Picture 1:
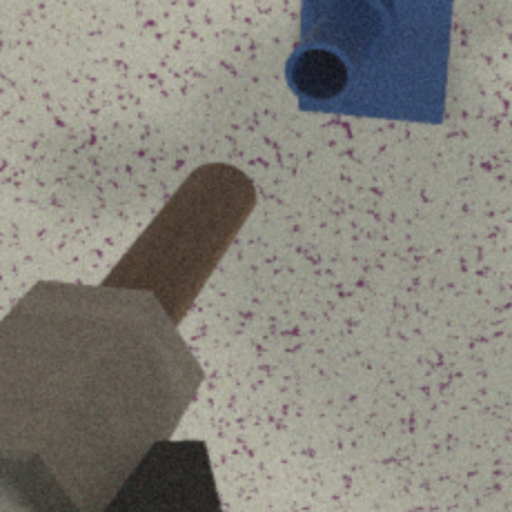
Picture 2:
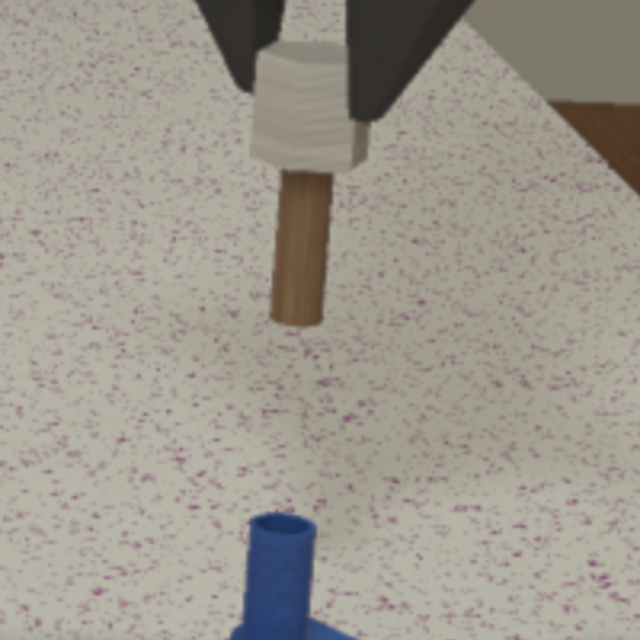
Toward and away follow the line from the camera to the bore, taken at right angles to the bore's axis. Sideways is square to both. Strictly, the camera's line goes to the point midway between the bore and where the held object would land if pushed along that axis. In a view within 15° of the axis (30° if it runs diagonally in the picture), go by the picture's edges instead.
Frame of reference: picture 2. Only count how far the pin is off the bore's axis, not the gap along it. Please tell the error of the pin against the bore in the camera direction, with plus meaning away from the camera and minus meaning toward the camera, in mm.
+1.8 mm
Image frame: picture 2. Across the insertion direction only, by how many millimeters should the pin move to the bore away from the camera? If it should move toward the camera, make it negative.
-1.8 mm
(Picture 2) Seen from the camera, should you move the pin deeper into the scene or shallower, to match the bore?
Shallower
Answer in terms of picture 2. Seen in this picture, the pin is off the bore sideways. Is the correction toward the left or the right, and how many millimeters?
Toward the right, 0.8 mm
